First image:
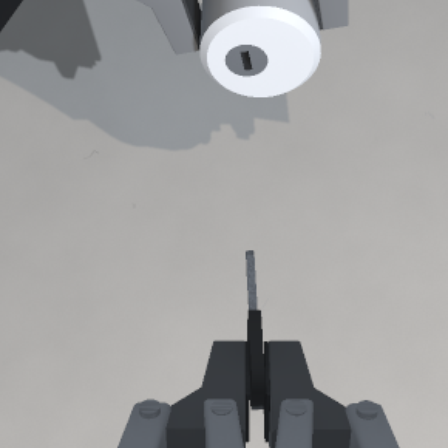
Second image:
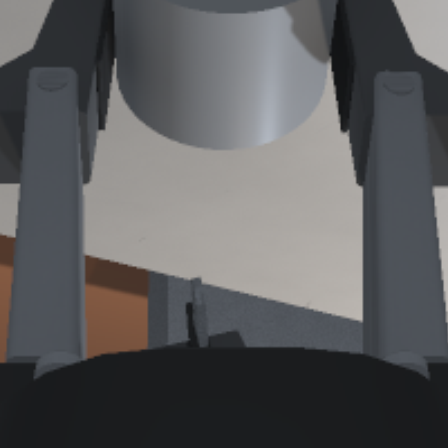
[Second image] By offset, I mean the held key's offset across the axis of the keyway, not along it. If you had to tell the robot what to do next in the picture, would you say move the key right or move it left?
I'd say move it left.
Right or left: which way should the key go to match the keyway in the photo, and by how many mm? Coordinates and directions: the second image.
Left, 1 mm
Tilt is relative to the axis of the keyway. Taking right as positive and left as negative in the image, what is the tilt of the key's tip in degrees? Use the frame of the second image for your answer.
-3.2°
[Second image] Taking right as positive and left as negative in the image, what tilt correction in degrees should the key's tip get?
3.2°
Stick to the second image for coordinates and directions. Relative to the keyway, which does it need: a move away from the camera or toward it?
toward
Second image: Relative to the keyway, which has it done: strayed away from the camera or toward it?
away
